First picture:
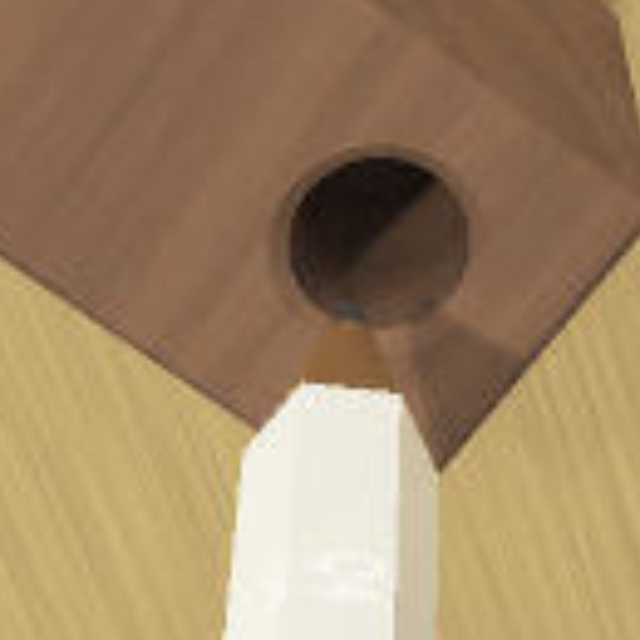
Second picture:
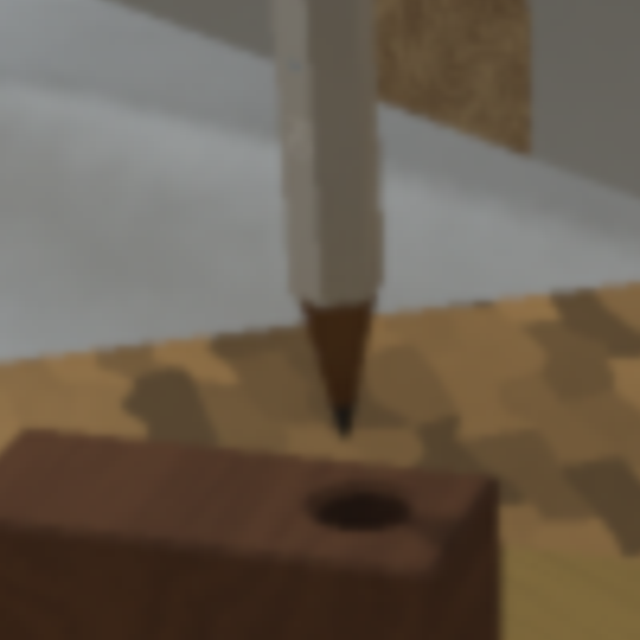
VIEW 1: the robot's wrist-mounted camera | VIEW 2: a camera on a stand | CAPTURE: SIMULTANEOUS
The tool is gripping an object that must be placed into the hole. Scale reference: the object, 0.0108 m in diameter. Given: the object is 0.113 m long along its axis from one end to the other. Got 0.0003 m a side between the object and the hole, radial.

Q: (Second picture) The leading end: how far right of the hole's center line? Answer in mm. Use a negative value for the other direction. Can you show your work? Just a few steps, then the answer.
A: Leading end at [344, 435], hole at [363, 505]
Gap along the axis ≈ 8.8 mm
Pushed straight in, it lands at [347, 507]
Its miss has a component of 16.3 px left
Scale that way ≈ 8.9 px/mm
Offset = 16.3 / 8.9 = 1.8 mm
Final answer: -1.8

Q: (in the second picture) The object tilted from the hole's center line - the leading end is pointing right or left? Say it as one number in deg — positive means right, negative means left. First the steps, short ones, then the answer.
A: Leading end at [344, 435]
30 mm back along its center line: [332, 189]
If it were straight, that would be at [333, 182]
The difference has a component of 2.0 px left
At about 9.3 px/mm, that's 2.0 / 9.3 = 0.2 mm
Its tail end leans asin(0.2 / 30) = 0° that way
Final answer: 0

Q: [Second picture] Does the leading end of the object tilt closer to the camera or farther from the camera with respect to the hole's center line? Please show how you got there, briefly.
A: Leading end at [344, 435]
30 mm back along its center line: [332, 189]
If it were straight, that would be at [333, 182]
The difference has a component of 6.3 px closer to the camera
At about 3.03 px/mm, that's 6.3 / 3.03 = 2.1 mm
Its tail end leans asin(2.1 / 30) = 4° that way, so its leading end points farther from the camera
Final answer: Farther

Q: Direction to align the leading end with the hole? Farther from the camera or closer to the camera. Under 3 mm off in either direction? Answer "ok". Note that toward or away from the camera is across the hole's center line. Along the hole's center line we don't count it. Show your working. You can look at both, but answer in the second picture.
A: The second picture: leading end at [344, 435], hole at [363, 505]
The first picture: leading end at [349, 307], hole at [379, 252]
Let g be the gap along the axis, d the offset away from the second picture's camera, and s the offset to the right in the second picture
s ≈ -1.8 mm
In the second picture it looks 7.8 mm out along the axis: 0.9 g + 0.43 d = 7.8
In the first picture it looks 3.1 mm out along the axis: 0.38 g - 0.87 d + 0.32 s = 3.1
Solving: g = 8.8 mm, d = -0.4 mm
Final answer: ok

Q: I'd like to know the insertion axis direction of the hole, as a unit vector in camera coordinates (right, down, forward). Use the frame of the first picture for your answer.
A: [0.03, -0.58, 0.81]

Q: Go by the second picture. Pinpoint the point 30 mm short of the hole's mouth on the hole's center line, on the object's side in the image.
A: [353, 256]

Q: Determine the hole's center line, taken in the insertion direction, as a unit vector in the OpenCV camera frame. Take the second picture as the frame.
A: [0.07, 0.94, 0.35]

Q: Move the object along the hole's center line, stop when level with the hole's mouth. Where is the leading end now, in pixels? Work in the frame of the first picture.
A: [348, 249]
